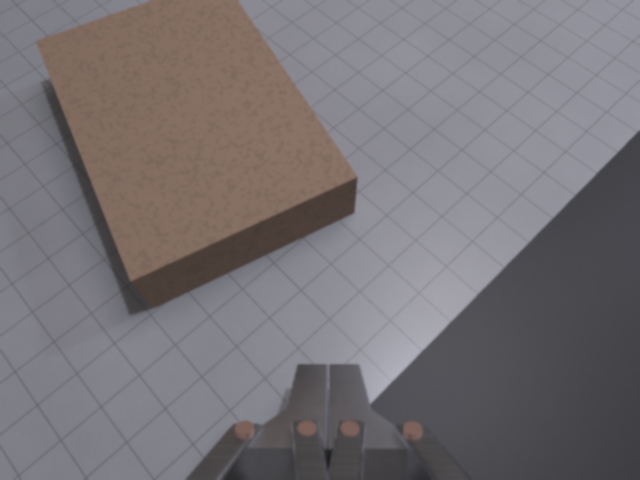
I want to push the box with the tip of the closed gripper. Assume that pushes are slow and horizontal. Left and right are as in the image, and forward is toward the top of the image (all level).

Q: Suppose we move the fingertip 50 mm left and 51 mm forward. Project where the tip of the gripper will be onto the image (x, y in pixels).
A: (181, 230)

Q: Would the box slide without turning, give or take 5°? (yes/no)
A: no
